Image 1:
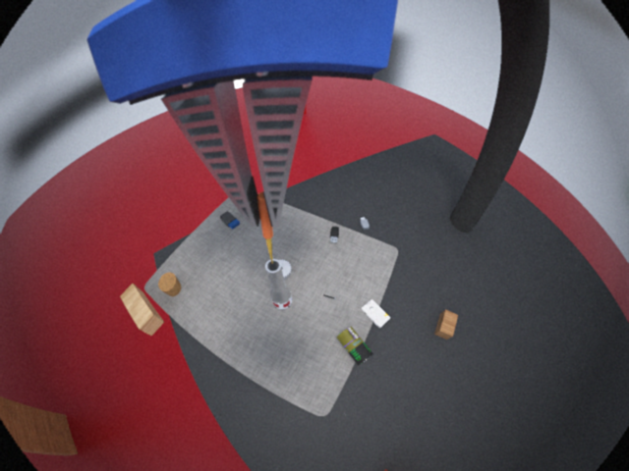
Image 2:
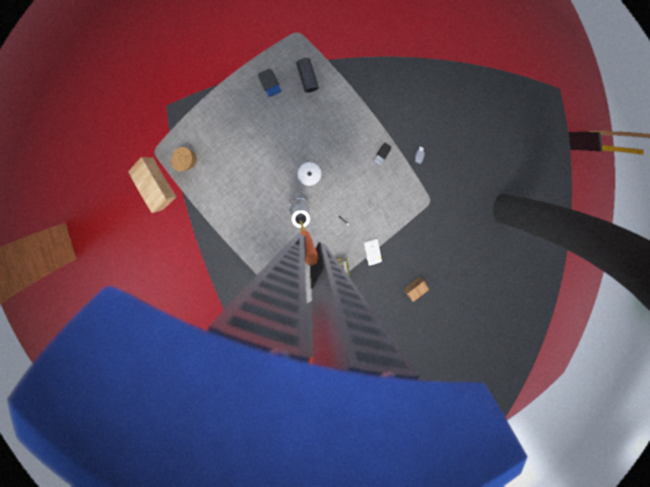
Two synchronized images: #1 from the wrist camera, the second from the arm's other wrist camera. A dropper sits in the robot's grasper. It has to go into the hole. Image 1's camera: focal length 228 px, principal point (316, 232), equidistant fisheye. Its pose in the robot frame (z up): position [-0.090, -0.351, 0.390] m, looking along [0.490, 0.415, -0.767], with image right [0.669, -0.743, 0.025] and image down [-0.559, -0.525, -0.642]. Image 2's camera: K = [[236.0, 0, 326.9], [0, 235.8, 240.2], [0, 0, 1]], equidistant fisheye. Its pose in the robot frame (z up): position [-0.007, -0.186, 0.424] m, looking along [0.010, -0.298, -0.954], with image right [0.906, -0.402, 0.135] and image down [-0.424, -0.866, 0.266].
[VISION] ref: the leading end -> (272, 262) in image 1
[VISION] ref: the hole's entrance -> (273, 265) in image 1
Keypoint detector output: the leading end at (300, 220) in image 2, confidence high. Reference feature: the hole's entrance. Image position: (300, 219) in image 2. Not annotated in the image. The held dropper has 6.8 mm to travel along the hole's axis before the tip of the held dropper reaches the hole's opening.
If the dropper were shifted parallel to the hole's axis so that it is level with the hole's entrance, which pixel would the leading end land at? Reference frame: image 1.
(273, 266)

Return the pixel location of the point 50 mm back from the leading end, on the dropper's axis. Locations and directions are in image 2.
(304, 235)

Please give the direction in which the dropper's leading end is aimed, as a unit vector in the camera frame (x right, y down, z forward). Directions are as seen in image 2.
[-0.17, -0.33, 0.93]

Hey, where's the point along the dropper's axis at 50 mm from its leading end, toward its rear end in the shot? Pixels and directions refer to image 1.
(268, 235)

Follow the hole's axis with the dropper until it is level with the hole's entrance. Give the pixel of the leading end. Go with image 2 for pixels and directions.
(300, 219)

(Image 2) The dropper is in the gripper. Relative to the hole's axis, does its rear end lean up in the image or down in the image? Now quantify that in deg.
down, 4 deg

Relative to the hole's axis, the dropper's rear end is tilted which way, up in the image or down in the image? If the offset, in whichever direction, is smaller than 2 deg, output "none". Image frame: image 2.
down

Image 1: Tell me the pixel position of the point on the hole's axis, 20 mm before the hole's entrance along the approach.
(270, 255)

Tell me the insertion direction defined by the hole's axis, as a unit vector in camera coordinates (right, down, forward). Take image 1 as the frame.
[-0.03, 0.64, 0.77]

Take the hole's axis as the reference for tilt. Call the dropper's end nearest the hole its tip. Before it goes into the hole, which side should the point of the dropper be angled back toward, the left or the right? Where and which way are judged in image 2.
It should be angled back toward the right.

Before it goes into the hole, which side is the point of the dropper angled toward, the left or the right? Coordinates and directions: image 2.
It's angled toward the left.

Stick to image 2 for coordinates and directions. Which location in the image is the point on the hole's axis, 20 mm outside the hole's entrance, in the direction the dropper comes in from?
(301, 222)

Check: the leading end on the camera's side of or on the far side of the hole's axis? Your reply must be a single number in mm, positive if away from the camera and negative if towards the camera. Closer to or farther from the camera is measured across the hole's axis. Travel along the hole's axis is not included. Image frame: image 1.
-0.5
